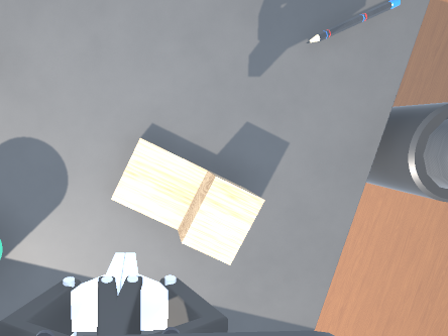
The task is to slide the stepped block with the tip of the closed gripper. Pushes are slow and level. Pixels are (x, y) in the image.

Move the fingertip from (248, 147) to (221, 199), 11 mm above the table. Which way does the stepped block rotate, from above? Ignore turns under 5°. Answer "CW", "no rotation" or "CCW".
CW
